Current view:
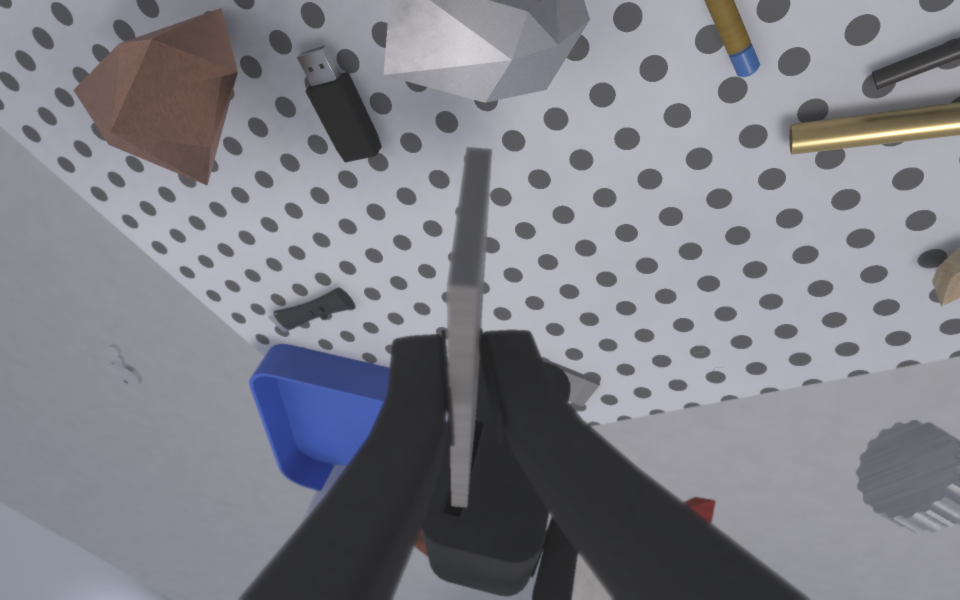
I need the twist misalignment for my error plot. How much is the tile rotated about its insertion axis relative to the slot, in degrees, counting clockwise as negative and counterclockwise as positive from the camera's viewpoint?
9°
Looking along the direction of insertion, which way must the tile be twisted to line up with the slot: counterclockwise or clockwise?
clockwise
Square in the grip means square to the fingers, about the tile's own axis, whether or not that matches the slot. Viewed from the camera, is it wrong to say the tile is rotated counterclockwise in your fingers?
Yes
